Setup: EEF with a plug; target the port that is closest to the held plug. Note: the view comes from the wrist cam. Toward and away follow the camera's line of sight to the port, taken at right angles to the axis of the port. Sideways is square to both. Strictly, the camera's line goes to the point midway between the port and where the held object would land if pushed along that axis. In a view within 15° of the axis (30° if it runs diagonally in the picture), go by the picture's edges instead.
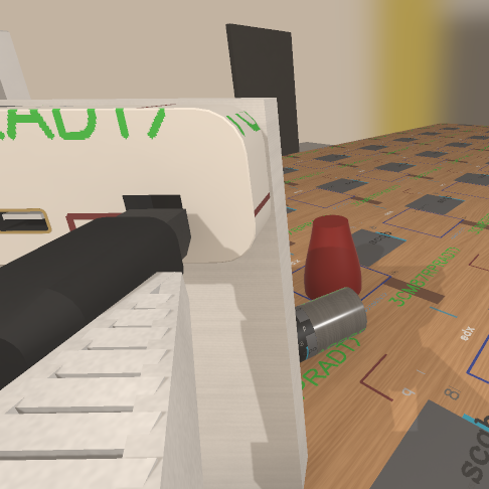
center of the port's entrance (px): (156, 219)
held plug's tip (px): (163, 232)
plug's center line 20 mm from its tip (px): (110, 272)
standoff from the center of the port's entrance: 2 mm
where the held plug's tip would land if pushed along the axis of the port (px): (167, 229)
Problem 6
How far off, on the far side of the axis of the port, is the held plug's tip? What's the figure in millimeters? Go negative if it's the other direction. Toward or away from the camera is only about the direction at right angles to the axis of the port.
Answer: 0
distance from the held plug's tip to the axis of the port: 3 mm
